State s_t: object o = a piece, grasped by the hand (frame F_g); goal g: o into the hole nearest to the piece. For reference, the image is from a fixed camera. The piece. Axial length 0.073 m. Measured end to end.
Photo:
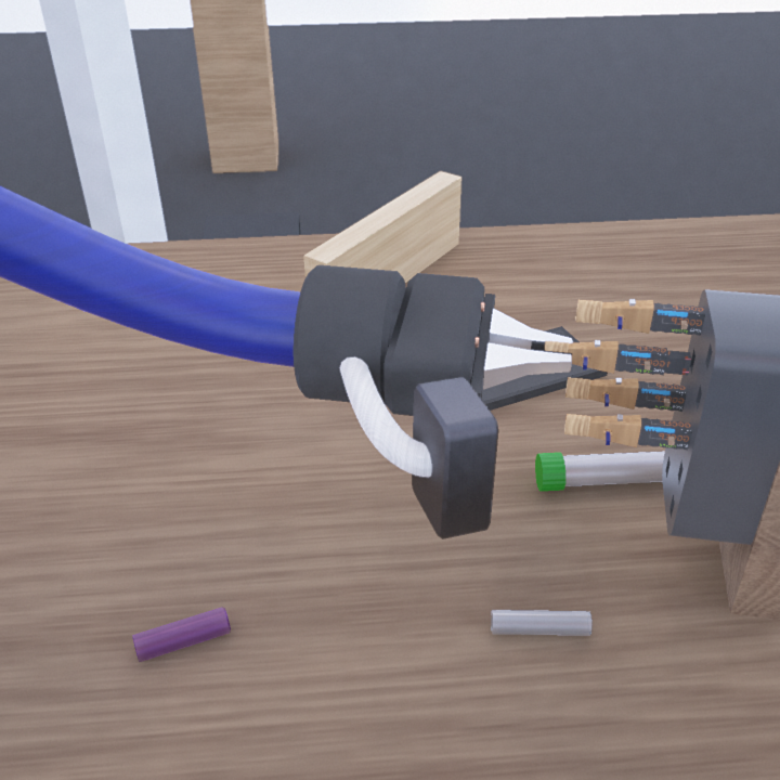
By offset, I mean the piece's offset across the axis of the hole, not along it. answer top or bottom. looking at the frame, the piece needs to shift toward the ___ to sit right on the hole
top
